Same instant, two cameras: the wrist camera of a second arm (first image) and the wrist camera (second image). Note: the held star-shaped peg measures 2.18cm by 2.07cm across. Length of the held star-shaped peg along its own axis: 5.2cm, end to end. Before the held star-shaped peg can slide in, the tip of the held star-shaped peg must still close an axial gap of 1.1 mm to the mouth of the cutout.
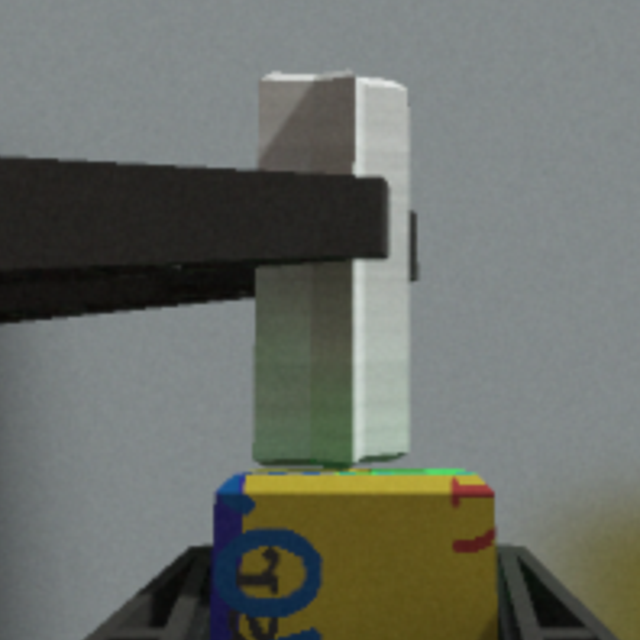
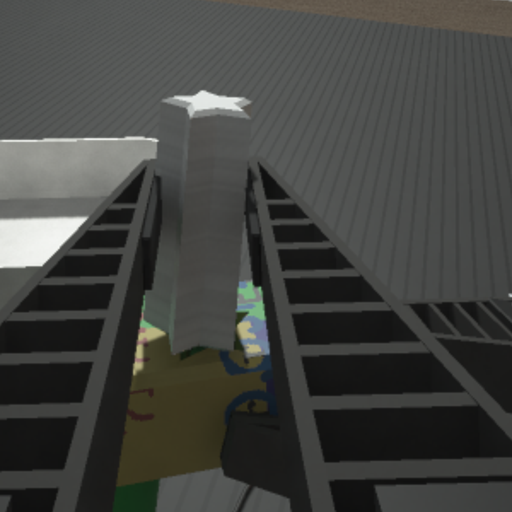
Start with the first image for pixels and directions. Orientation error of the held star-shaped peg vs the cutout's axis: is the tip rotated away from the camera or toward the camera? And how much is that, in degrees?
Away, 6°
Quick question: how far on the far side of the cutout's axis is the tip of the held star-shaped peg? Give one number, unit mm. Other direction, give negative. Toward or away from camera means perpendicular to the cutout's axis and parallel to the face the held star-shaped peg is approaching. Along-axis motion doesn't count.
3.2
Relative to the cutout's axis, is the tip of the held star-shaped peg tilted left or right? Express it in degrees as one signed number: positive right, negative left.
0
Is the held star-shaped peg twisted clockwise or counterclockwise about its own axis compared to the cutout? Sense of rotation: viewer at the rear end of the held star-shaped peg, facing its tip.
Counterclockwise
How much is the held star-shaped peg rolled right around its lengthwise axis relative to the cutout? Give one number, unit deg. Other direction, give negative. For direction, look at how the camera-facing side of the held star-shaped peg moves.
3
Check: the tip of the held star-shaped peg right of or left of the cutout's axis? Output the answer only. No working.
Left
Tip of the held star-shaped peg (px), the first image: (324, 461)
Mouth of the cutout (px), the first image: (340, 471)
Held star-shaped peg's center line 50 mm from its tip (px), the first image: (326, 92)
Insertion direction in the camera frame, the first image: [0.00, 0.96, -0.28]
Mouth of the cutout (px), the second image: (205, 327)
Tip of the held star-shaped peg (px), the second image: (192, 331)
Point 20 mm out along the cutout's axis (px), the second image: (202, 240)
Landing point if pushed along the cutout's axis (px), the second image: (193, 336)
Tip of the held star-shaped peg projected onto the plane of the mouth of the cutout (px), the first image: (324, 470)
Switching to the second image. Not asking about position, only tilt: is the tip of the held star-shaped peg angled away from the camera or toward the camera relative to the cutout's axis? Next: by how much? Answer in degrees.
Toward, 1°
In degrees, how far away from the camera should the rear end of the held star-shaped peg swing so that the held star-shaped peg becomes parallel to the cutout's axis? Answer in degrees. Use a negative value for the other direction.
-1
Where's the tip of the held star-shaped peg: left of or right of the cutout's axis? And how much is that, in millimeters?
Left, 2.8 mm
